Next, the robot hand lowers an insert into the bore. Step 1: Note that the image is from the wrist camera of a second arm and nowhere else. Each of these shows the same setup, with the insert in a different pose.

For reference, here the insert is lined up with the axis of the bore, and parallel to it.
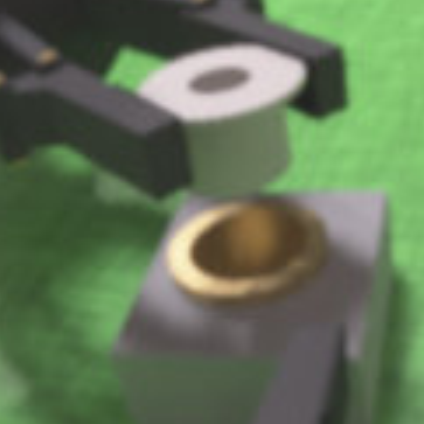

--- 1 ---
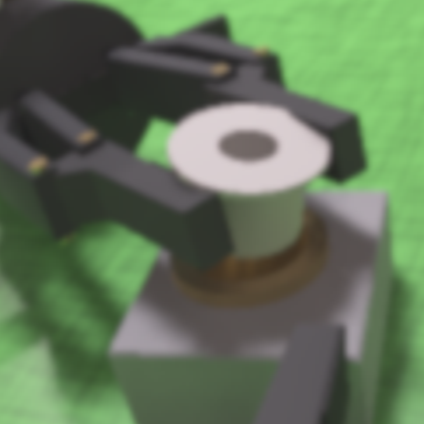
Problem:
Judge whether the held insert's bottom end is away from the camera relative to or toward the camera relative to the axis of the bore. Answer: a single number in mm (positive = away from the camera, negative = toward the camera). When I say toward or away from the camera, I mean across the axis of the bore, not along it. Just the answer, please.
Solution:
2.5

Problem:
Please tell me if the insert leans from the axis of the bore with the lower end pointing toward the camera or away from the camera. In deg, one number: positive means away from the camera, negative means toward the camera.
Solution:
5

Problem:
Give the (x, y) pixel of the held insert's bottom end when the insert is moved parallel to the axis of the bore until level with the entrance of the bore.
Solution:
[248, 237]

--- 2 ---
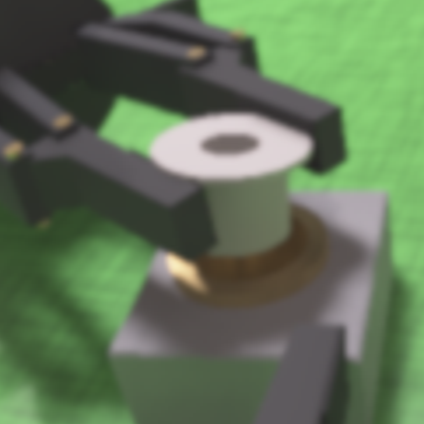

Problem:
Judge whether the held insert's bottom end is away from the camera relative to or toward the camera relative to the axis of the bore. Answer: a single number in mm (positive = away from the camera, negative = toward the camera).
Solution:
1.0

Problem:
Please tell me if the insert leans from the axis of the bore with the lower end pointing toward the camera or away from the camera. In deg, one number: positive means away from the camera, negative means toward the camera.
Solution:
-5

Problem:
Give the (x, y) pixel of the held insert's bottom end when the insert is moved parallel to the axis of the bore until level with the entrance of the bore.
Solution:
[236, 243]
